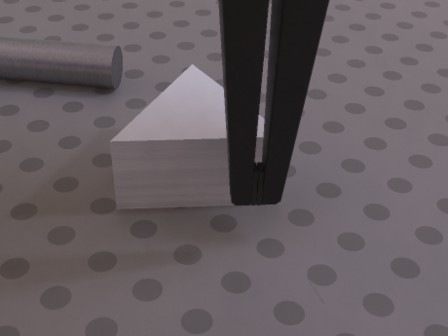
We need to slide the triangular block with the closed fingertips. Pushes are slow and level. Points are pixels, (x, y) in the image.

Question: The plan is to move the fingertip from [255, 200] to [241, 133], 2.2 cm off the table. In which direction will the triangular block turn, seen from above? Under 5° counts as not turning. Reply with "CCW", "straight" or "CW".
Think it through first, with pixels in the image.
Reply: In the image, it goes mostly up.
The center of mass is at [196, 145]. Projected to the push's height, it's at [196, 131].
The push's line passes right of the center of mass.
Pushing up, right of the center of mass, turns it counterclockwise.
Answer: CCW
